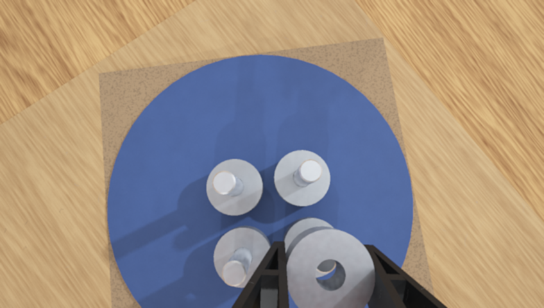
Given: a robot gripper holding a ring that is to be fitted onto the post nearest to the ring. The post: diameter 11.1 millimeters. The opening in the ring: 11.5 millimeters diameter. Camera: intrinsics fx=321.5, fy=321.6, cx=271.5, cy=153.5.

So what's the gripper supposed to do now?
Shift the ring 1.8 mm to the right and 1.1 mm toward the top of the picture. Then push it straight on.
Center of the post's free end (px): [324, 261]
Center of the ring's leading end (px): [322, 266]
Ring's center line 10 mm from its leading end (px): [326, 270]
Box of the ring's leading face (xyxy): [283, 226, 361, 307]
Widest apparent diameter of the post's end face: 22 px
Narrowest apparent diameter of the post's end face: 21 px
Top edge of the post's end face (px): [324, 250]
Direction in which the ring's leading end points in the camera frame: [-0.01, 0.16, 0.99]
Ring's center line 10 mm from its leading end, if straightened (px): [326, 270]
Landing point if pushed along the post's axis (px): [320, 263]
